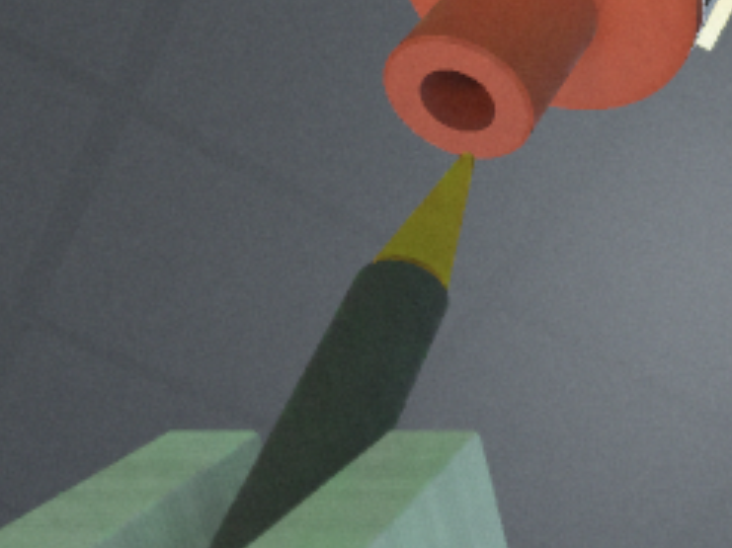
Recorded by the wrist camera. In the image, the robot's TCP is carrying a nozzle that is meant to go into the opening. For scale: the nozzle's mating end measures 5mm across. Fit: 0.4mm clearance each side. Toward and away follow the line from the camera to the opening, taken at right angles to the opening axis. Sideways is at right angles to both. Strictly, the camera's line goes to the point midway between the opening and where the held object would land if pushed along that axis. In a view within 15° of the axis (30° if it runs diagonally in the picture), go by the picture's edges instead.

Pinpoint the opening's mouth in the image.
(457, 101)
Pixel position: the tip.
(468, 157)
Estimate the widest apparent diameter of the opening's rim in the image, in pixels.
82 px
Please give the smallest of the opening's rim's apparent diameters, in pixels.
55 px
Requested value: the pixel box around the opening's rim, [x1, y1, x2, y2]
[419, 69, 495, 132]
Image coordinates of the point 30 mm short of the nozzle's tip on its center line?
(340, 419)
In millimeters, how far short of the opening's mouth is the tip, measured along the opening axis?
6 mm
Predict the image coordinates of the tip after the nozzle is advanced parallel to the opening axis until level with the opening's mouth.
(497, 116)
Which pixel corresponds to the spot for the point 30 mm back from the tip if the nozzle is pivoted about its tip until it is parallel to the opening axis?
(276, 426)
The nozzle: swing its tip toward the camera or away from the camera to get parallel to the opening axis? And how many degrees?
Toward, 5 degrees
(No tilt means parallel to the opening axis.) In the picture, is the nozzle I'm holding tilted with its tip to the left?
Yes
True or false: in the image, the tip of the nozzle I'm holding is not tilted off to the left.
False
